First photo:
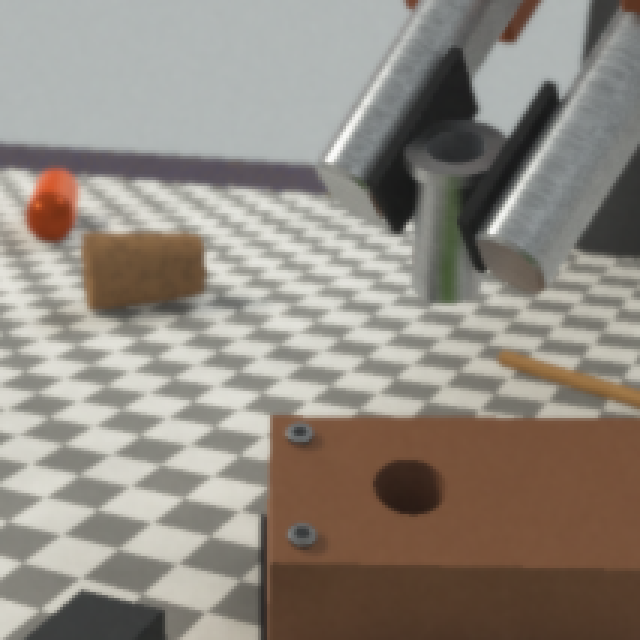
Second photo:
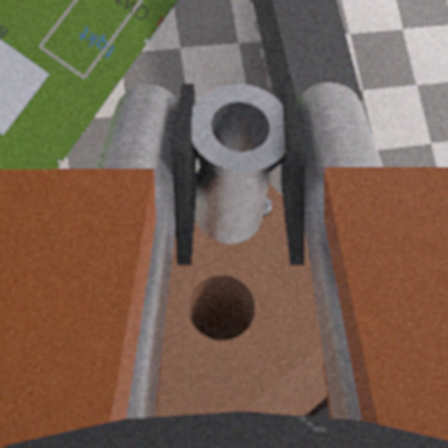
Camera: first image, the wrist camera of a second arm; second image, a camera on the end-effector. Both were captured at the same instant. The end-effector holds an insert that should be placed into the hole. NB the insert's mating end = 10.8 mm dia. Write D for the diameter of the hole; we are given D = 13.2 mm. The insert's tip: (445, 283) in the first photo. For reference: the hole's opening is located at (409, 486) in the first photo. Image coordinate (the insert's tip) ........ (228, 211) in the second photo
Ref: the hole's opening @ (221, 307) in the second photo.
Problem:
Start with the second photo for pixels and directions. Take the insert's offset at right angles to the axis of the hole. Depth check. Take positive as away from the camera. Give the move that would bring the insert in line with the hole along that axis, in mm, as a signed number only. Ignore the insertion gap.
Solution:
+4

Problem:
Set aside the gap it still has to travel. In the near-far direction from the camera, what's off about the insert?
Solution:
It's too near the camera.

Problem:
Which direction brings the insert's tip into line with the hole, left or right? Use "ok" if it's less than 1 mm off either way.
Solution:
left

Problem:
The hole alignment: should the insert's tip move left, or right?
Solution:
left

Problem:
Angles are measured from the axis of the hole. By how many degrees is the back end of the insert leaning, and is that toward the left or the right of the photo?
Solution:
5°, toward the right.

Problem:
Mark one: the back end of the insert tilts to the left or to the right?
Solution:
right
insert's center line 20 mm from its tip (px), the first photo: (454, 171)
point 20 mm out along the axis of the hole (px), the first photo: (423, 411)
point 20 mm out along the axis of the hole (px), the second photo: (219, 259)
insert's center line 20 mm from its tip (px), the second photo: (238, 141)
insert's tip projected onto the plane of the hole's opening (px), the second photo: (232, 328)
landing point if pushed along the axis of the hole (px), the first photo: (412, 467)

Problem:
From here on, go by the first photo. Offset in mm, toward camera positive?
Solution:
-5 mm
